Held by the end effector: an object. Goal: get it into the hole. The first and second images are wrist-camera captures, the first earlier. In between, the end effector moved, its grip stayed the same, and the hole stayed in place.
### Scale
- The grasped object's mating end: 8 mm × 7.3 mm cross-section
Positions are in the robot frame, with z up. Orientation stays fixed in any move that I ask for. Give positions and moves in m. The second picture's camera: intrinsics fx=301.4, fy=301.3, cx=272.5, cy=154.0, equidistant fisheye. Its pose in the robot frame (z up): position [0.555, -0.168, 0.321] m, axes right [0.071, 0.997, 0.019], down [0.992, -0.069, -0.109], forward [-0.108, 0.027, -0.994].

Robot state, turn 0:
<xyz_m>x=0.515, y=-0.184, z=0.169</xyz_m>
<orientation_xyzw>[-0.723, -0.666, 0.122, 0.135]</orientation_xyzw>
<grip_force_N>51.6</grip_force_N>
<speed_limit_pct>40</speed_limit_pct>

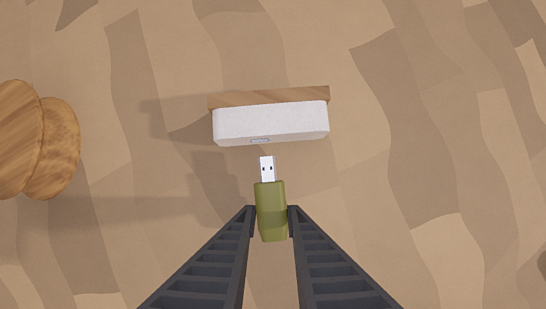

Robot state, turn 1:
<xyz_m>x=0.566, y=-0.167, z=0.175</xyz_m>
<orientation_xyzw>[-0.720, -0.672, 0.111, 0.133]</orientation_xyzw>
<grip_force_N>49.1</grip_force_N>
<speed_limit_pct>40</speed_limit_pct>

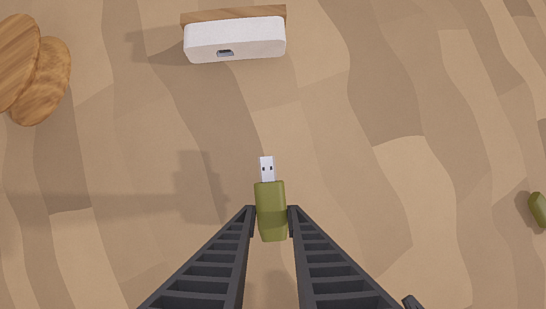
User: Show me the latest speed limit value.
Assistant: 40%

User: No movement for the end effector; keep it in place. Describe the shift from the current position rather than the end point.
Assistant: x=0.000, y=0.000, z=0.000
